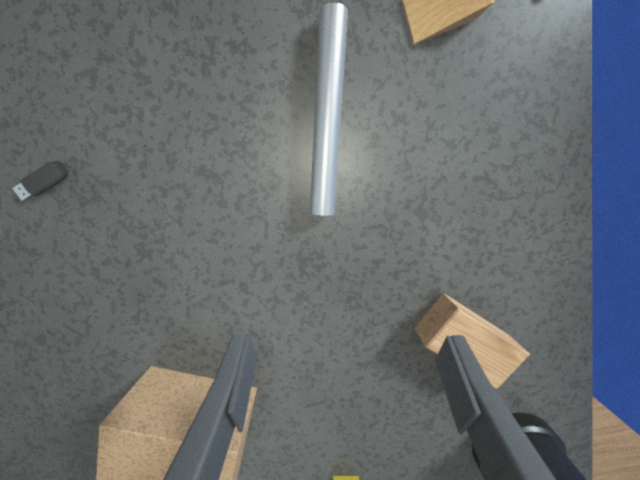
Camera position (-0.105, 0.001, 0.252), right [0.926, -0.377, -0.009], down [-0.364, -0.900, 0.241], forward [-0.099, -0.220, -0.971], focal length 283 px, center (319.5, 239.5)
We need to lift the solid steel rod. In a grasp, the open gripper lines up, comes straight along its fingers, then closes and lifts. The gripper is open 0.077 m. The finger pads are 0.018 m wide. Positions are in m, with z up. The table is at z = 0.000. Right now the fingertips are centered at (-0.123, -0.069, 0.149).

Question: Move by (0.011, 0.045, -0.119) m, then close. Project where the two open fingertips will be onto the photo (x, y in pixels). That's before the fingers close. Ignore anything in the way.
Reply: (277, 203) and (375, 203)

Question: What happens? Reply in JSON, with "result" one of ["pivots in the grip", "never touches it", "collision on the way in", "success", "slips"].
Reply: {"result": "never touches it"}
